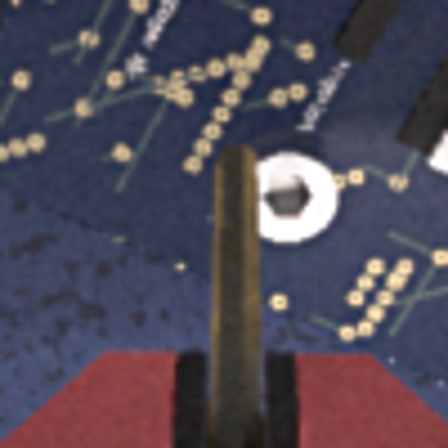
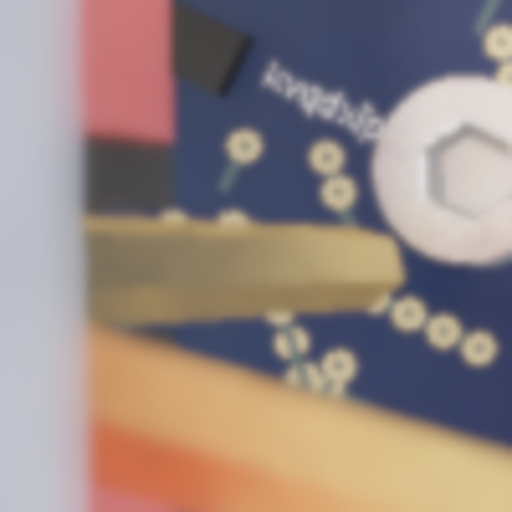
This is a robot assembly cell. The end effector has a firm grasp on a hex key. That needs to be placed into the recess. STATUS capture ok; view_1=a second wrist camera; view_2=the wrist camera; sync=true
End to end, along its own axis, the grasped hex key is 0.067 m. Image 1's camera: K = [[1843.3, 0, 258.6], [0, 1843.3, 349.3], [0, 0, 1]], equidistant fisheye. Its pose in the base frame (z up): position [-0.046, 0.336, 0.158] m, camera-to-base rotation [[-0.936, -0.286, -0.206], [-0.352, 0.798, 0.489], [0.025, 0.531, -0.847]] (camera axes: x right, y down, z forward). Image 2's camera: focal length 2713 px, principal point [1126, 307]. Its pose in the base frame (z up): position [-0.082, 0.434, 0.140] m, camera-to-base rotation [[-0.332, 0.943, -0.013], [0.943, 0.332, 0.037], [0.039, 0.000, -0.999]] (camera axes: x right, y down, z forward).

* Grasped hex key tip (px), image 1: [237, 160]
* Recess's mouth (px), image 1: [287, 197]
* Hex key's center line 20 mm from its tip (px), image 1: [236, 266]
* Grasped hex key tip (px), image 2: [365, 268]
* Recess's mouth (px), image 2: [467, 170]
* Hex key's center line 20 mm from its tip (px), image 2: [237, 269]
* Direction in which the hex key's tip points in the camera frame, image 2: [-0.02, -0.02, 1.00]
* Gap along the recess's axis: 1.4 mm
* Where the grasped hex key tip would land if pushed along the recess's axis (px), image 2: [372, 268]
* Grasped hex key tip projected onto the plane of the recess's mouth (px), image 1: [236, 153]
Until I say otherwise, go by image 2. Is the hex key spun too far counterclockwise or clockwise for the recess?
Counterclockwise
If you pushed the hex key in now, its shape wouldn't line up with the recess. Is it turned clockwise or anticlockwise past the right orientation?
It's turned anticlockwise past it.
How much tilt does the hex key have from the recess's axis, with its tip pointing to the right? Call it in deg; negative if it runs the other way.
1
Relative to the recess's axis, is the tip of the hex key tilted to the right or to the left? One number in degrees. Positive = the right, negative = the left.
1
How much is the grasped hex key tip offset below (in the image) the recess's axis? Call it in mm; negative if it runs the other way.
4.8
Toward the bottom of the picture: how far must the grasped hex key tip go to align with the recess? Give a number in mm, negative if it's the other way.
-4.8
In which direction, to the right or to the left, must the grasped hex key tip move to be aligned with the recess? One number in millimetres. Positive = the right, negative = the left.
4.5
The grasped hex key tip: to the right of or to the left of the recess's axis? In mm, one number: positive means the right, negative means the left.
-4.5
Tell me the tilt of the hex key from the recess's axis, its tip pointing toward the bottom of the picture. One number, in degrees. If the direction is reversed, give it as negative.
-1
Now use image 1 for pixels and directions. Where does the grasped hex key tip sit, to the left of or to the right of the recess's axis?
Left
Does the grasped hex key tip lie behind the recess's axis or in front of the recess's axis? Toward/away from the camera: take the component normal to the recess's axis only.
In front
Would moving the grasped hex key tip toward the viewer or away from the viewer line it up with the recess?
Away
